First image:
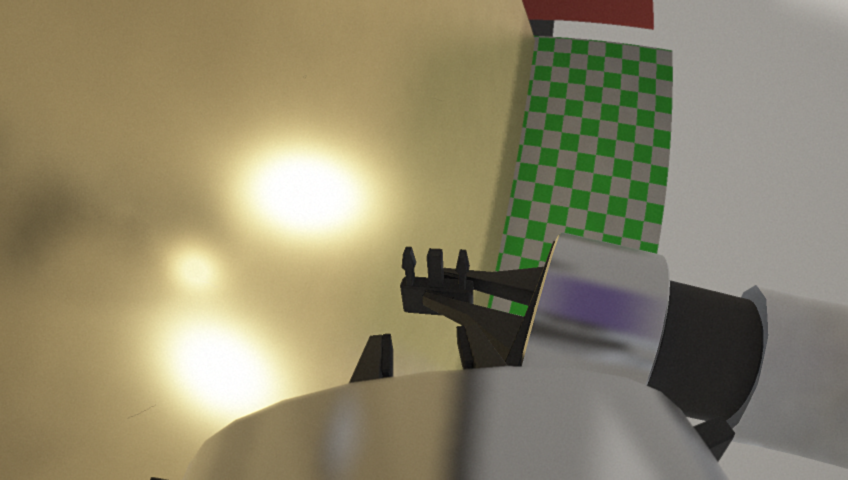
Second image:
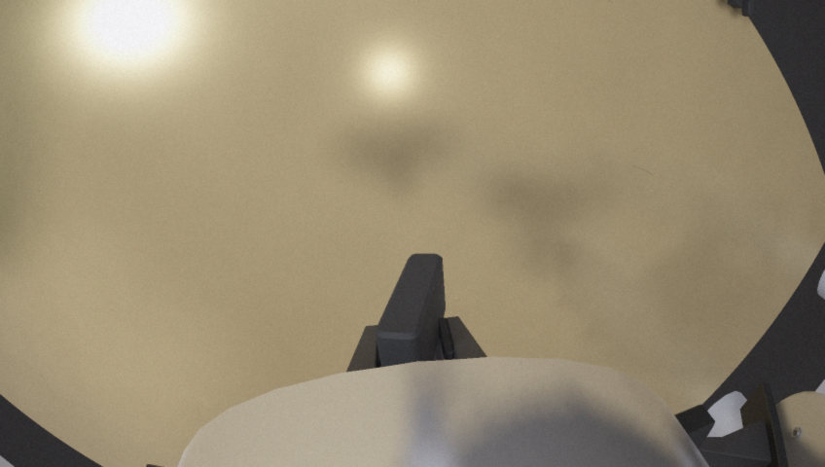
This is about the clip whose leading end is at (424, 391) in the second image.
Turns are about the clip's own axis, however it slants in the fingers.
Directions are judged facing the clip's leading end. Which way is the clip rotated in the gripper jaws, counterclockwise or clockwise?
Counterclockwise
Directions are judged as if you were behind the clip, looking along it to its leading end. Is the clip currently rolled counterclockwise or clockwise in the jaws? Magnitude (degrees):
Clockwise, 16°
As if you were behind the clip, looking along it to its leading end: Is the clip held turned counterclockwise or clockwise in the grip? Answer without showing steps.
Clockwise
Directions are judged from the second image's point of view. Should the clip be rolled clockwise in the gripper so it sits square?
No
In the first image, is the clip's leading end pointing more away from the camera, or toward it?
Toward
